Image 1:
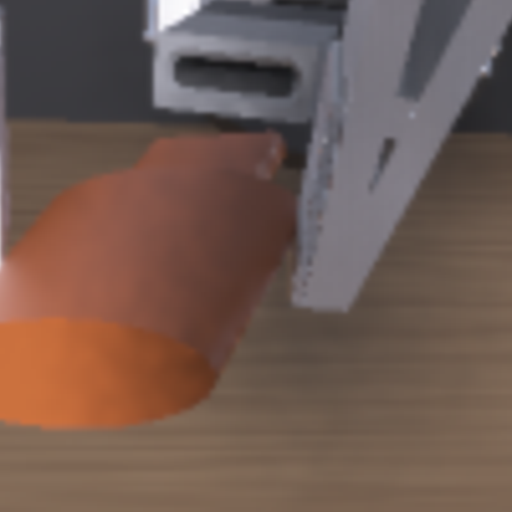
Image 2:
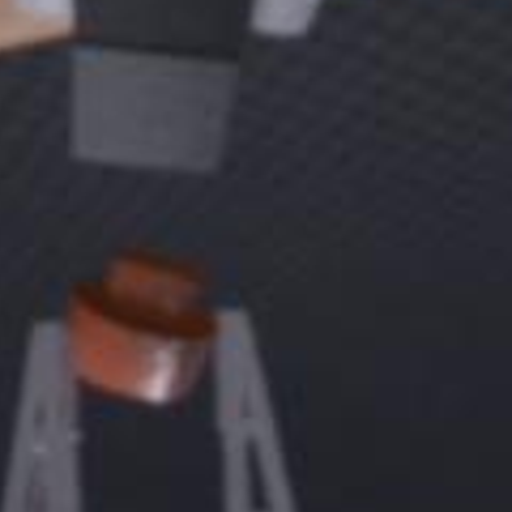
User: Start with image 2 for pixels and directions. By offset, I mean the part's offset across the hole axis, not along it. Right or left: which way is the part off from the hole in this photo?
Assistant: It's off to the right.
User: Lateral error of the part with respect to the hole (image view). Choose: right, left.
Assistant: Right
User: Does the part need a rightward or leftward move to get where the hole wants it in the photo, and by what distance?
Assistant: Leftward, 4 mm
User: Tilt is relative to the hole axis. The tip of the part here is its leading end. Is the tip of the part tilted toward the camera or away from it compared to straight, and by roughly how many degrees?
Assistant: Toward the camera, 10°
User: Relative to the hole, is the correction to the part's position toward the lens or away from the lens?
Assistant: Toward the lens
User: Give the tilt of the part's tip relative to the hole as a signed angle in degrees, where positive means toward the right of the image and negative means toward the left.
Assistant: +4°
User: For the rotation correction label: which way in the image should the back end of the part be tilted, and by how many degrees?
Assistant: Right, 4°
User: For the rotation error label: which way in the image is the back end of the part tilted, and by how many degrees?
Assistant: Left, 4°
